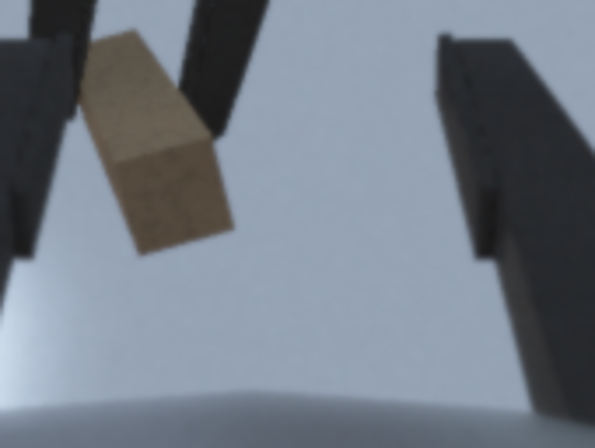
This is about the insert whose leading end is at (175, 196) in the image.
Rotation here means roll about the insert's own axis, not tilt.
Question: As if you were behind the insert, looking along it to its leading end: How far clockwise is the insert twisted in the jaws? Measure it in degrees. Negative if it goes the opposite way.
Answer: 25

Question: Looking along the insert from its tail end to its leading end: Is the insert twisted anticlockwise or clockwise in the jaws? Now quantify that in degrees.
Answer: clockwise, 25 degrees

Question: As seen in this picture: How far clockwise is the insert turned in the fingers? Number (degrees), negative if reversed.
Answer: -25

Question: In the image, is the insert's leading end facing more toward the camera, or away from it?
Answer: toward
